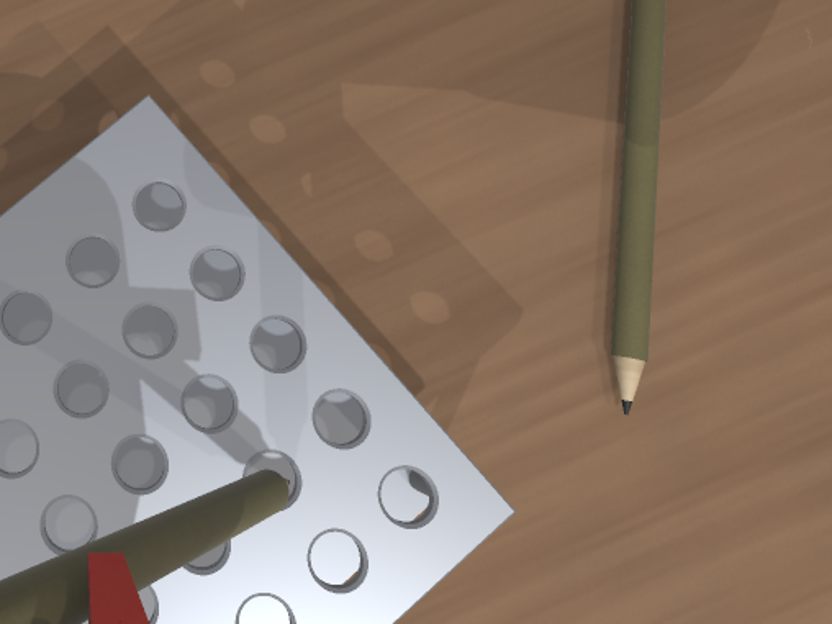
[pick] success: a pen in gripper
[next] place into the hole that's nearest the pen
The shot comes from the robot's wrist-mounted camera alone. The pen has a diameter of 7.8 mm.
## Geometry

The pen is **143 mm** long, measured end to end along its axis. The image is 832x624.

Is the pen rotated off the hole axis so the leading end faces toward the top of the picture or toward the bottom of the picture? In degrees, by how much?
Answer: Up, 1°
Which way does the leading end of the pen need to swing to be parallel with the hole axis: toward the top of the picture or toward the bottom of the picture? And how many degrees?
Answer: Down, 1°
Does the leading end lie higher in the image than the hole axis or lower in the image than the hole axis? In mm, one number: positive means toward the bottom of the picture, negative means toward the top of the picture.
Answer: 0.1
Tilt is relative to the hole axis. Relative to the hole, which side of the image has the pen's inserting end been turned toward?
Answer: Right
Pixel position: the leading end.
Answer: (288, 481)
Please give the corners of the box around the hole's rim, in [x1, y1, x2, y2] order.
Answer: [246, 453, 297, 507]
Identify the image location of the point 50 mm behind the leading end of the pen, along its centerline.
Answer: (201, 524)
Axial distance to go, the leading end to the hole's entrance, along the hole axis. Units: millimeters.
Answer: Hard to tell from nearly end-on: roughly 0 to 9 mm. A side view would help.
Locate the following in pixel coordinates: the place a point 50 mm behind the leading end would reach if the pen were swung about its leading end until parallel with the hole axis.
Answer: (339, 526)
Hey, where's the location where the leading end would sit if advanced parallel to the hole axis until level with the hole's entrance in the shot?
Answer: (287, 480)
